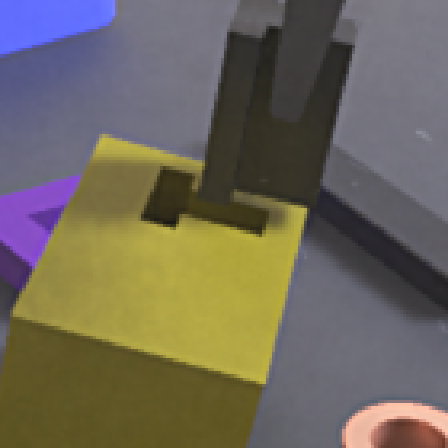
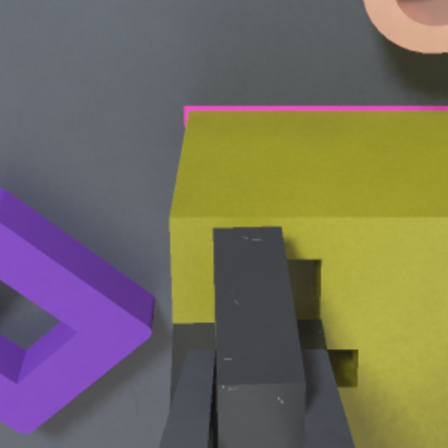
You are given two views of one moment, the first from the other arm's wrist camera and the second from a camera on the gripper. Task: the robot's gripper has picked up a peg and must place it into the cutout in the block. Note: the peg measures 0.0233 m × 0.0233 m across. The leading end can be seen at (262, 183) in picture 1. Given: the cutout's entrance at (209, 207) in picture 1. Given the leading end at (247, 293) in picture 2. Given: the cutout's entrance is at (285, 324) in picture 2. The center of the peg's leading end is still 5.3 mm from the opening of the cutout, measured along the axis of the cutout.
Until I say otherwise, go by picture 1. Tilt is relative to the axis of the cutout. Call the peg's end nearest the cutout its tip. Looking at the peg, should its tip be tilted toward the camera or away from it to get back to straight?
toward

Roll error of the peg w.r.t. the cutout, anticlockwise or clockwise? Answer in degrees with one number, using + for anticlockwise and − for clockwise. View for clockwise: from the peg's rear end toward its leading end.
0

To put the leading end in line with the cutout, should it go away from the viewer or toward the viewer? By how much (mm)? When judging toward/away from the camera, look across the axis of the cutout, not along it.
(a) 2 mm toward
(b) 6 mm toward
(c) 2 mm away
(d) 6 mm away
b

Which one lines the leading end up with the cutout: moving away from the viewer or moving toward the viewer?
Toward

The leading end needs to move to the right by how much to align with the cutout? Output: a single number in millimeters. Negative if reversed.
-9

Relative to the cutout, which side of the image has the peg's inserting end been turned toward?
Right

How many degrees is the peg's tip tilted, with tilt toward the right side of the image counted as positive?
2°

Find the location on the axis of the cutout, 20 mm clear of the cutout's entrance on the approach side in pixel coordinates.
(230, 120)

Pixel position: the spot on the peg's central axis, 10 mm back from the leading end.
(271, 141)

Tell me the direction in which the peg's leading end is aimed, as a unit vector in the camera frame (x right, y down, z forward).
[-0.19, 0.76, 0.63]

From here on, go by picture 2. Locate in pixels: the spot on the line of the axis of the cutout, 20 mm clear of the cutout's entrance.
(288, 402)

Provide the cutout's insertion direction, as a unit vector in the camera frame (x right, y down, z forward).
[0.00, -0.34, 0.94]

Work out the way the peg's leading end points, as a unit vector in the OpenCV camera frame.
[-0.05, -0.37, 0.93]

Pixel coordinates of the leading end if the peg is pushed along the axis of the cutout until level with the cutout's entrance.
(247, 275)

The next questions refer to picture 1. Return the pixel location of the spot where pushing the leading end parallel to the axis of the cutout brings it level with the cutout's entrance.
(256, 205)
